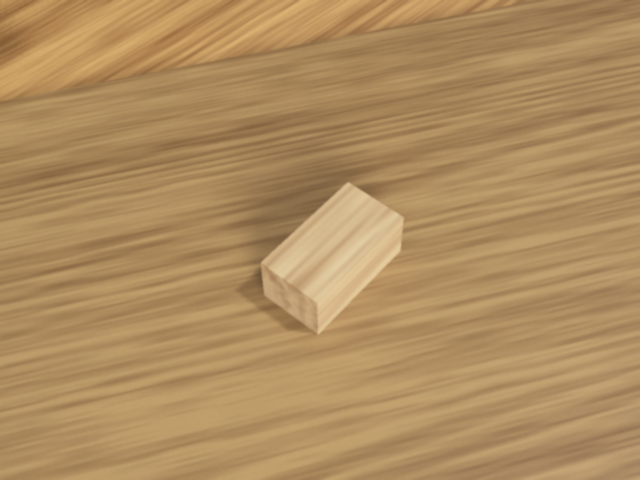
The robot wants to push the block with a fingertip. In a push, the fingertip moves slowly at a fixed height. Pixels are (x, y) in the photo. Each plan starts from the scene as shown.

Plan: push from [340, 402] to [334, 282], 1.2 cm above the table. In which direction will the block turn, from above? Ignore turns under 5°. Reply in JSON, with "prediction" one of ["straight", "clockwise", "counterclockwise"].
{"prediction": "clockwise"}

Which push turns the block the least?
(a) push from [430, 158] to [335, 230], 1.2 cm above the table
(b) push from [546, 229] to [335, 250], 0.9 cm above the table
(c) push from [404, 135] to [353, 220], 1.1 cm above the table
(c)

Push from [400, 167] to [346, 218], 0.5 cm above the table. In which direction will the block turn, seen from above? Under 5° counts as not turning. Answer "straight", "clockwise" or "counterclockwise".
counterclockwise

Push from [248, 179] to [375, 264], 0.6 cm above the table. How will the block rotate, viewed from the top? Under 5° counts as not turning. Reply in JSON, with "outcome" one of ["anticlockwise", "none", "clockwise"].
{"outcome": "clockwise"}

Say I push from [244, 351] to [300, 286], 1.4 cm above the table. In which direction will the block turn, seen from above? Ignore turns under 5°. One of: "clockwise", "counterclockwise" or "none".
none

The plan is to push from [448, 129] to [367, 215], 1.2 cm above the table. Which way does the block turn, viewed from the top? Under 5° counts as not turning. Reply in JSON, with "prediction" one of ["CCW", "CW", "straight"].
{"prediction": "straight"}
